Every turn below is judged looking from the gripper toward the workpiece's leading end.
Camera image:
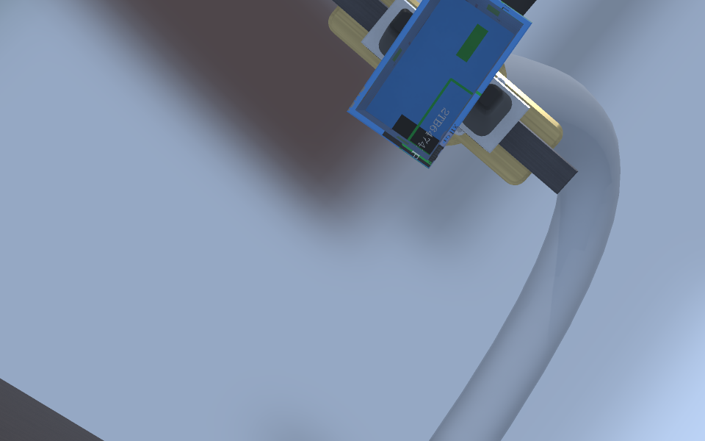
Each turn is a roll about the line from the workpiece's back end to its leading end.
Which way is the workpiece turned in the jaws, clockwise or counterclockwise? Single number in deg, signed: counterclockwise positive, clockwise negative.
-6
